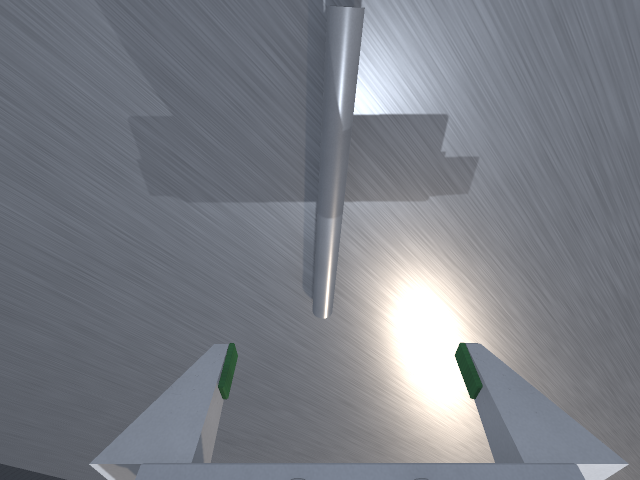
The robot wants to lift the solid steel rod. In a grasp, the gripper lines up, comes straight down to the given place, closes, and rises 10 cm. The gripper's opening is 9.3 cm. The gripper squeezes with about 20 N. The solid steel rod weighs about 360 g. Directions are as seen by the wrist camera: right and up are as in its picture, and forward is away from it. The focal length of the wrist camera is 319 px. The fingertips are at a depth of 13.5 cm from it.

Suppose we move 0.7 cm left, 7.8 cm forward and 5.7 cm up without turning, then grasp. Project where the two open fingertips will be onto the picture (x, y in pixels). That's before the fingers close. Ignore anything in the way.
(256, 223) and (395, 222)

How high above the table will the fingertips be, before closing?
1.1 cm

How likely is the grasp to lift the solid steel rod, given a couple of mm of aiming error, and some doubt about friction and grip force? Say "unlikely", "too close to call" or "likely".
too close to call
